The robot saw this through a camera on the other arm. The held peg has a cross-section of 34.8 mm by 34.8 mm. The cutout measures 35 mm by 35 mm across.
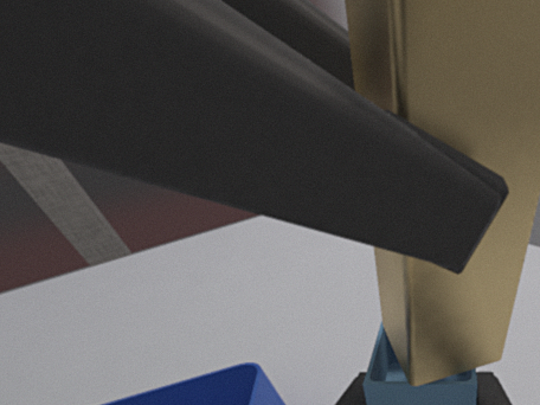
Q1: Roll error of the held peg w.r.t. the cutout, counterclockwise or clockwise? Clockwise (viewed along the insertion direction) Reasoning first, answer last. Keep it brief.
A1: Across its tip, its midline runs from (397, 352) to (478, 331)
Matched to the cutout, that would run from (396, 339) to (483, 343)
So it's rolled about 23° counterclockwise
Final answer: counterclockwise
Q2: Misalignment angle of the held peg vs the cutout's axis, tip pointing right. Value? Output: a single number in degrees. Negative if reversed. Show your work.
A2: Tip at (440, 341)
50 mm back along its center line: (445, 208)
If it were straight, that would be at (437, 199)
The difference has a component of 7.1 px right
At about 3.63 px/mm, that's 7.1 / 3.63 = 2.0 mm
Its back end leans asin(2.0 / 50) = 2° that way, so its tip points left
Final answer: -2
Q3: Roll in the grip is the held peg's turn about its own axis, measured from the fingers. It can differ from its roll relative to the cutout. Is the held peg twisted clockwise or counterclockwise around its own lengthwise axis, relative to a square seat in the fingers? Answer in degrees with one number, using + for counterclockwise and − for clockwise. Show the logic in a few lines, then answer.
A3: Across its tip, its midline runs from (397, 352) to (478, 331)
Square in the fingers, that would run from (395, 340) to (483, 342)
So it's rolled about 22° counterclockwise
Final answer: 22
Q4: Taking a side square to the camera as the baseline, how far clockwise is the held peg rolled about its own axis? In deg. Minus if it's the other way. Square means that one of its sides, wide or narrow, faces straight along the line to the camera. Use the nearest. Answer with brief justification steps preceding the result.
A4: Across its tip, its midline runs from (397, 352) to (478, 331)
Square to the camera, that would run from (396, 339) to (483, 343)
So it's rolled about 24° counterclockwise
Final answer: -24
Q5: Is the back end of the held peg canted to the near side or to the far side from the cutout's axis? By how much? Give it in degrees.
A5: 8 degrees to the near side
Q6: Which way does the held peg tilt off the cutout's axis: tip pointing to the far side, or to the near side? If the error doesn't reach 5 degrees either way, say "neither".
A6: far side
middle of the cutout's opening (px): (423, 349)
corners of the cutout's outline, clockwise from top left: (384, 323), (468, 324), (472, 381), (368, 381)
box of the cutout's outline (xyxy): [368, 323, 472, 381]
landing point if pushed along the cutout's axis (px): (440, 350)
